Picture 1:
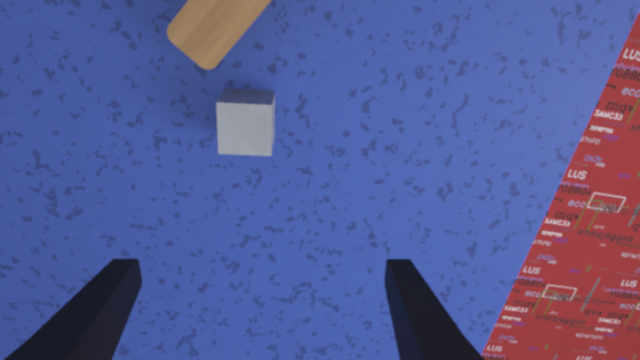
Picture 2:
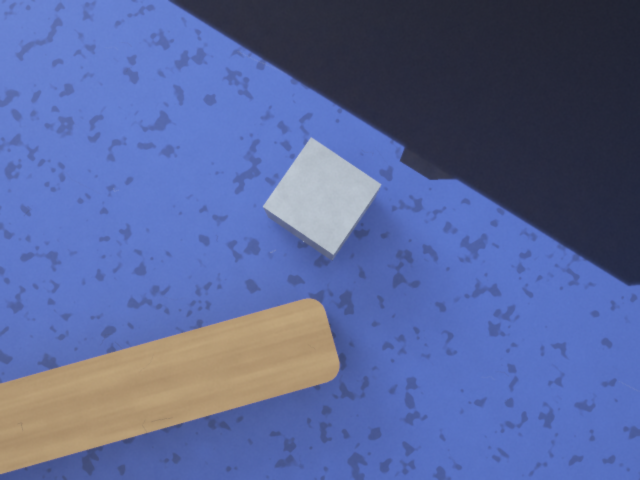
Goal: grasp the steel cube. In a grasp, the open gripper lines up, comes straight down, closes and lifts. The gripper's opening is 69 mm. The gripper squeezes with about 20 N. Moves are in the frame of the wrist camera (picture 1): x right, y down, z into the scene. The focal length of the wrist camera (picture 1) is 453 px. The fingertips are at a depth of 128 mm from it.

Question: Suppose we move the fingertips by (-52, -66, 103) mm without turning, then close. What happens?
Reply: A finger hits the steel cube on the way in.
